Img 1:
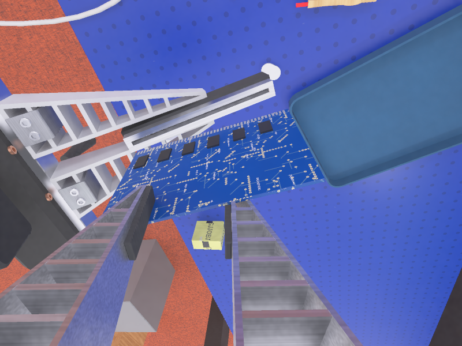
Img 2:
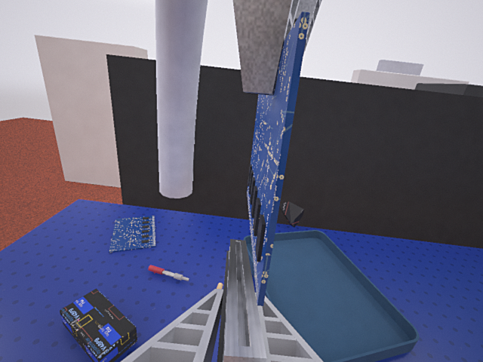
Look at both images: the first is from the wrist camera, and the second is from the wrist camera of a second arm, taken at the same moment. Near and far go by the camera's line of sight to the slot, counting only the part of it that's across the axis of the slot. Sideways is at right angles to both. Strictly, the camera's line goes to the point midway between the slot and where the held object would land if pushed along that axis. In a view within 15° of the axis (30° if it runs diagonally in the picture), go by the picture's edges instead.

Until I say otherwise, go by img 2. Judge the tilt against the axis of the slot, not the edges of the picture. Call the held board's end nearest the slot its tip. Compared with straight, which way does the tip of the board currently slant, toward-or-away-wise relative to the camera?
Away from the camera

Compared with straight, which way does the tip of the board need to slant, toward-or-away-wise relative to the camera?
Toward the camera

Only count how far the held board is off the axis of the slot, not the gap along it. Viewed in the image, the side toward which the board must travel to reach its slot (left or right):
Left

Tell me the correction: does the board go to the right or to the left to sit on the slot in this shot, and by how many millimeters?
To the left, 3.4 millimeters

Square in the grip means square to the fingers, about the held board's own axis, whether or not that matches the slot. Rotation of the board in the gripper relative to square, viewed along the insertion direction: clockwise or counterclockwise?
Counterclockwise
